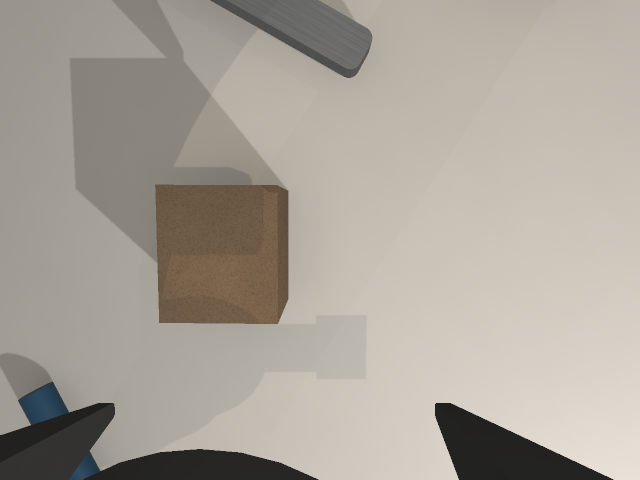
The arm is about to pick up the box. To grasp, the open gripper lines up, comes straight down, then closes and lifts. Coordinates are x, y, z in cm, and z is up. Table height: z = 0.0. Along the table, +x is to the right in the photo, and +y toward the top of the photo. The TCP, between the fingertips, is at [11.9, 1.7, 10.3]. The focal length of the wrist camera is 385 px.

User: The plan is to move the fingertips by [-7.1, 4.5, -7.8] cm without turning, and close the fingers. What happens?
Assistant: A finger hits the box on the way in.

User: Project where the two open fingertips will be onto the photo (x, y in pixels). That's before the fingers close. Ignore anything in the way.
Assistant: [60, 251] and [262, 250]

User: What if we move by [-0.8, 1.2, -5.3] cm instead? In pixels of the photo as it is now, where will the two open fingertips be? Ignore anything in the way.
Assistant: [158, 327] and [387, 326]

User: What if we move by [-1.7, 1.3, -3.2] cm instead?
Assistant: [115, 341] and [374, 340]
